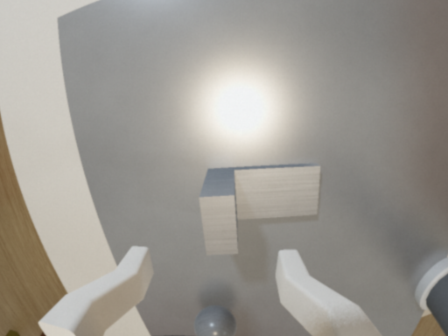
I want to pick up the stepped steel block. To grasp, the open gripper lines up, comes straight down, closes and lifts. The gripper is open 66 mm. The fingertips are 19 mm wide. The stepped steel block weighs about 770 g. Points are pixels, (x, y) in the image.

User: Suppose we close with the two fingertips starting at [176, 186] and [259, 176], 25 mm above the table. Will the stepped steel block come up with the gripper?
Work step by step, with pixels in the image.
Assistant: Way in: clear.
The fingers overlap it by 36 mm from their tips.
Width at the pads: 23 mm
Once gripped, the pads press on it head-on.
Weight: about 770 g
Center of mass: [241, 201], 26 mm horizontally from the middle of where it's gripped
The pads can hold that.
Answer: Yes
